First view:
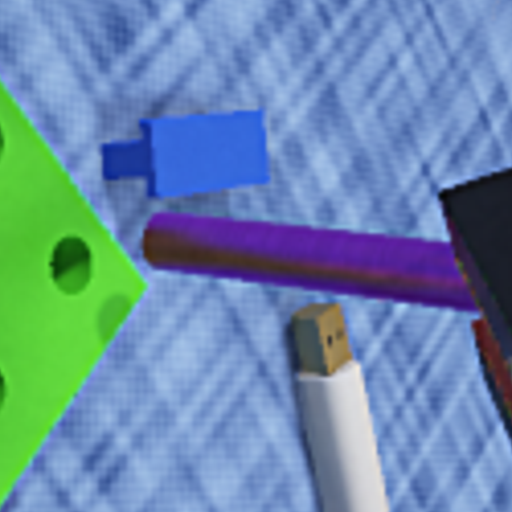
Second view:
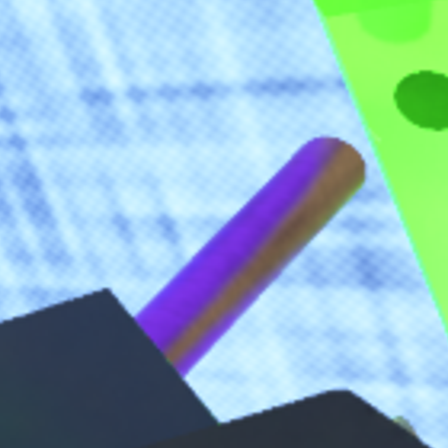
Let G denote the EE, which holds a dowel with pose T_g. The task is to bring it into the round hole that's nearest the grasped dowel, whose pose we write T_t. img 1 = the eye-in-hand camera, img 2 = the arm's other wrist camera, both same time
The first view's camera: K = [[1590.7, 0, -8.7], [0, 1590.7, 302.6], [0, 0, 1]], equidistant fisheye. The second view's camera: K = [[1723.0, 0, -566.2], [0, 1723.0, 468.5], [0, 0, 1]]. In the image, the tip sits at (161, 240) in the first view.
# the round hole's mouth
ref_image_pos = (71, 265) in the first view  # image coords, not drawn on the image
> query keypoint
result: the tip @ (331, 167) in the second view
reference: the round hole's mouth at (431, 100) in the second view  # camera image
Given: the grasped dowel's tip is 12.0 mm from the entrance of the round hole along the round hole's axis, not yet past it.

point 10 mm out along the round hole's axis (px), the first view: (127, 265)
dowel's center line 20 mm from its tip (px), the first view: (292, 256)
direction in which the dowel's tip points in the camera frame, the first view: [-0.70, -0.12, 0.70]
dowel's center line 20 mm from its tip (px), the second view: (236, 266)
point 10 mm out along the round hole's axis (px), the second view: (388, 157)
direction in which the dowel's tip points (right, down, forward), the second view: [0.70, -0.57, 0.42]
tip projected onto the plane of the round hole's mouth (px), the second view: (382, 101)
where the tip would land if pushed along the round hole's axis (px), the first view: (94, 241)
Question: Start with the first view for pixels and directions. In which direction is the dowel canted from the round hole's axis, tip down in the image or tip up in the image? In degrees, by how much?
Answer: 6 degrees up
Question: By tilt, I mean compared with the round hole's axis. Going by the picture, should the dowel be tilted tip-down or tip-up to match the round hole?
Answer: tip-down
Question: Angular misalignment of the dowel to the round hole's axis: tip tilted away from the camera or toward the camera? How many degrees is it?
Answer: 4 degrees toward
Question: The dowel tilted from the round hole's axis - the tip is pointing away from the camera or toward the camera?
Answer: toward
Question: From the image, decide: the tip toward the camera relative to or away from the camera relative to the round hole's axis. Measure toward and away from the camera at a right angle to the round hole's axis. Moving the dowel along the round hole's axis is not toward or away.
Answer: away
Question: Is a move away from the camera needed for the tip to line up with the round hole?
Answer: no
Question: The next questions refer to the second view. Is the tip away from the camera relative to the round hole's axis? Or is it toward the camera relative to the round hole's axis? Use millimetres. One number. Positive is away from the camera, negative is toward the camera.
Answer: 3
